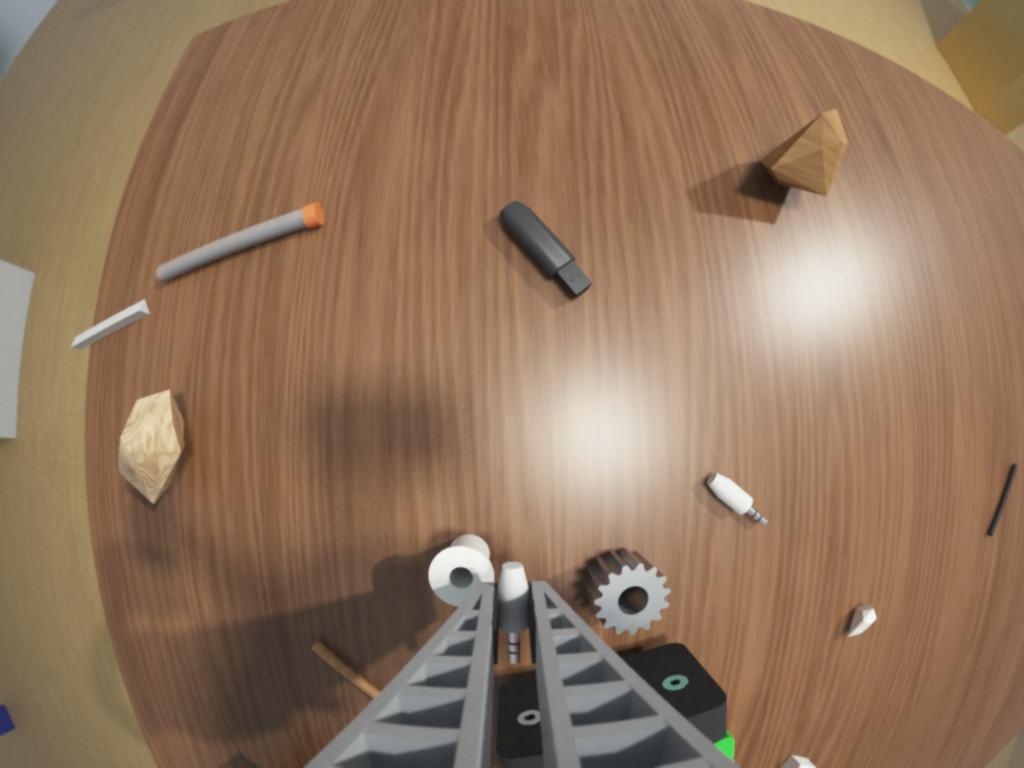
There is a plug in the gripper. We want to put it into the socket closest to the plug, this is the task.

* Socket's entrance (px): (529, 717)
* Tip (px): (514, 661)
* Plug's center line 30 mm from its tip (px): (512, 579)
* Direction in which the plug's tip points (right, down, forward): [0.02, 1.00, -0.01]
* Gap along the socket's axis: 26.2 mm
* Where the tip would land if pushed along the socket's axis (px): (529, 723)
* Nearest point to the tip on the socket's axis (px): (515, 656)

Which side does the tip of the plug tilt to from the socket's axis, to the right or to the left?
Left

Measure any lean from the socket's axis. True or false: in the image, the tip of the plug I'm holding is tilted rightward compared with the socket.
False

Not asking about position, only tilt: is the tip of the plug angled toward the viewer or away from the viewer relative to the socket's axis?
Away

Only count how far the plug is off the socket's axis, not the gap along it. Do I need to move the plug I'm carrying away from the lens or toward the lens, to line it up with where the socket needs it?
I need to move it away from the lens.

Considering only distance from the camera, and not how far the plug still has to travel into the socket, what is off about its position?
It is too close to the camera

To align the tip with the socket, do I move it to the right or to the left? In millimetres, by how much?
Right, 0.5 mm
